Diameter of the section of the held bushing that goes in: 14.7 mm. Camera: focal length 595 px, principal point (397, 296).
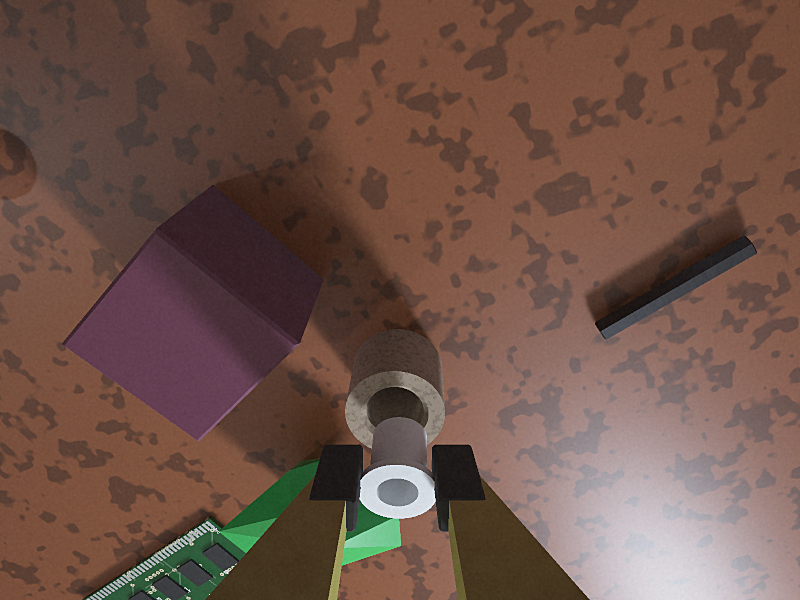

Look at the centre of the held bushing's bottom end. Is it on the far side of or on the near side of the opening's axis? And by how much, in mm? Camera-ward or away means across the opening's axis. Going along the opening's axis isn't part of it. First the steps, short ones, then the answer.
Leading end at (399, 436), opening at (394, 414)
Gap along the axis ≈ 7.0 mm
Pushed straight in, it lands at (400, 421)
Its miss has a component of 7.2 px to the far side
Scale that way ≈ 2.92 px/mm
Offset = 7.2 / 2.92 = 2.5 mm
Final answer: far side, 2.5 mm
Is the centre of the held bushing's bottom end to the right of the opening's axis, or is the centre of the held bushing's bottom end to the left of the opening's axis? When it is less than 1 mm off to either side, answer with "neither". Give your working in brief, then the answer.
Leading end at (399, 436), opening at (394, 414)
Gap along the axis ≈ 7.0 mm
Pushed straight in, it lands at (400, 421)
Its miss has a component of 6.0 px right
Scale that way ≈ 3.53 px/mm
Offset = 6.0 / 3.53 = 1.7 mm
Final answer: right
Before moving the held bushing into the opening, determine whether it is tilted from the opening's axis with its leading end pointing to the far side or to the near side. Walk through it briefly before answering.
If it were straight, the held bushing would be seen about 38° from end-on
It's seen about 46° from end-on
Its back end leans 46 - 38 = 8° to the far side, so its leading end points to the near side
Final answer: near side
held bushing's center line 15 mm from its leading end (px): (398, 480)
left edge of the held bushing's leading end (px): (373, 435)
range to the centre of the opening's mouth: 17.1 cm
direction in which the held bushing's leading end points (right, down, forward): [0.03, -0.54, 0.84]
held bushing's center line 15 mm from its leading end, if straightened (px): (398, 474)
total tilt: 8°
